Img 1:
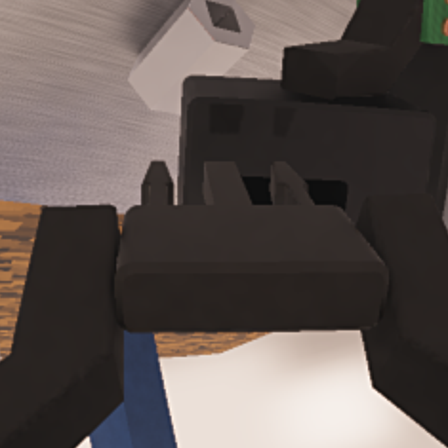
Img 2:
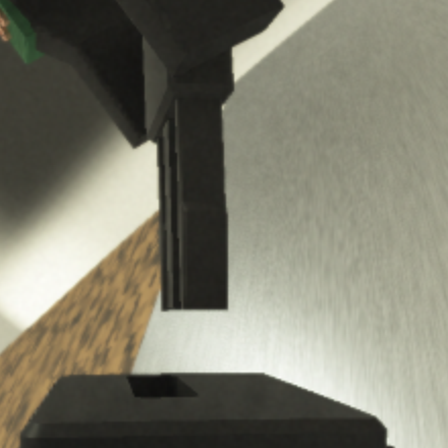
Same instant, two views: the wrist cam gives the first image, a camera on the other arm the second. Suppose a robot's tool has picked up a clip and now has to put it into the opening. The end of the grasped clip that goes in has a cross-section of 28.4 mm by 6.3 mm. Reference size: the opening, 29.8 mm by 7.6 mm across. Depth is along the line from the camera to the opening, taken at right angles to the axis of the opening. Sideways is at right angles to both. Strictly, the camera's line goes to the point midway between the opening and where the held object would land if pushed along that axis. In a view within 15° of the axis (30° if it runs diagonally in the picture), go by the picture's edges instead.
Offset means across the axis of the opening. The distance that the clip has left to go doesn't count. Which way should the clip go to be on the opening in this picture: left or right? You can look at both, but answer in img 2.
left
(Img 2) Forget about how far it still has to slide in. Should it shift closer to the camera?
Yes
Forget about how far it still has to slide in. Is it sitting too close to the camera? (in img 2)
No
